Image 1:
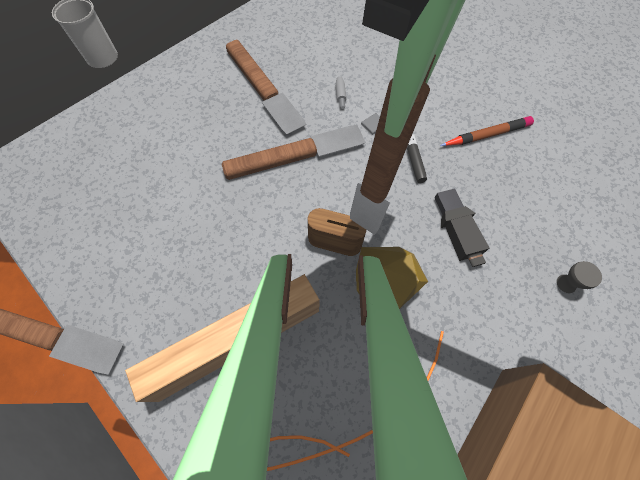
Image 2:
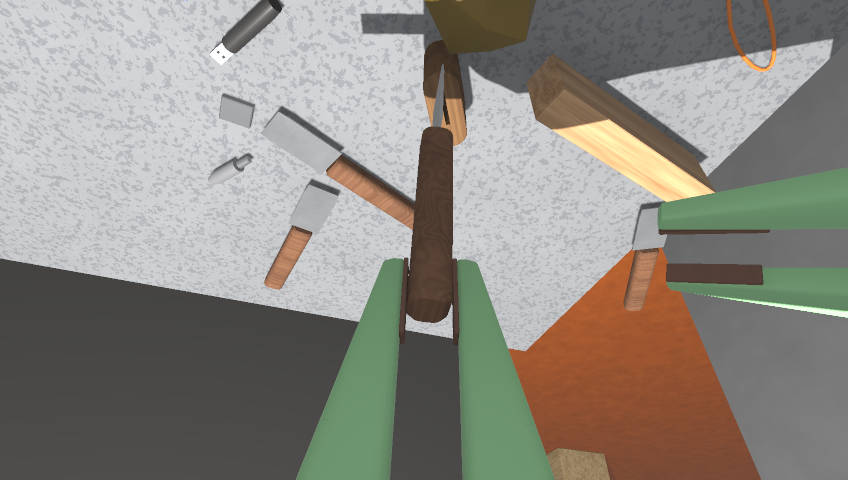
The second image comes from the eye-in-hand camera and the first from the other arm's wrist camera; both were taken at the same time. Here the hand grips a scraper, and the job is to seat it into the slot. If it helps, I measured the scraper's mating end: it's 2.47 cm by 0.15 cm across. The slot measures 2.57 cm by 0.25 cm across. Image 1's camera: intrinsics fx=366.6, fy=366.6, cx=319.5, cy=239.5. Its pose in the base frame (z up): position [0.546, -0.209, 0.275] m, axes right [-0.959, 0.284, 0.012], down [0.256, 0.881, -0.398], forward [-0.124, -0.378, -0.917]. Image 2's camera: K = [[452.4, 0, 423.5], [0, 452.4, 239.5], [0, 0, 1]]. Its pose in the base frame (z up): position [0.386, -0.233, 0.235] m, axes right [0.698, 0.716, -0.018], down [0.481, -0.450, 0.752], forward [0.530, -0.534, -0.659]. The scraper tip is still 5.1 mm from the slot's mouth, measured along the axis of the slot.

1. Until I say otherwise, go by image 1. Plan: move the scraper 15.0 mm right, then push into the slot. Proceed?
Not yet. That move goes the wrong way. Turn the scraper 20.2° counterclockwise, as seen from its tail end. Move the scraper 15.0 mm left. Then push it straight in.
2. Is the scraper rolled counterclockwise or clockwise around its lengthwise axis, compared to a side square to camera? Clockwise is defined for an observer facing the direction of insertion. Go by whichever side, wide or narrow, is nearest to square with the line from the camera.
clockwise
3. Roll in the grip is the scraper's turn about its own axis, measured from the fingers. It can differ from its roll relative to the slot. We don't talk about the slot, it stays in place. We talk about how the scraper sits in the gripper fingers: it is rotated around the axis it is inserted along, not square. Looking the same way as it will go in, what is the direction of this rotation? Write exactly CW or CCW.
CW
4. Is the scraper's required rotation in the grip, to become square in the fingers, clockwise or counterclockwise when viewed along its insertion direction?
Counterclockwise
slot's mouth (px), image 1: x=342, y=224
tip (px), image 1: x=362, y=226
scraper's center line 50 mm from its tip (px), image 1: x=373, y=192
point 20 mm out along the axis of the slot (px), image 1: x=344, y=212
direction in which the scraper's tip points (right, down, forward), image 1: [-0.04, 0.41, 0.91]
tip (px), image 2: x=438, y=85
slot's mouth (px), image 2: x=444, y=105
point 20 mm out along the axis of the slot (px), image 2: x=444, y=126
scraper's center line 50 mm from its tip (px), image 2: x=436, y=142
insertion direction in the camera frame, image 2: [0.02, -0.75, 0.66]
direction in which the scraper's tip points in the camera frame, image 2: [0.05, -0.74, 0.67]
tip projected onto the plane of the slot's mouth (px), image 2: x=438, y=80
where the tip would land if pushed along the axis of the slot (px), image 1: x=361, y=229
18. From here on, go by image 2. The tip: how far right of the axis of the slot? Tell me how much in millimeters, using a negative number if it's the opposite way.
-2.8
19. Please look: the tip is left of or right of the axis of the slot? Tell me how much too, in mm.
left, 2.8 mm
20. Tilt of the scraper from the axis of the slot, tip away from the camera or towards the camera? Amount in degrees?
away, 1.3°
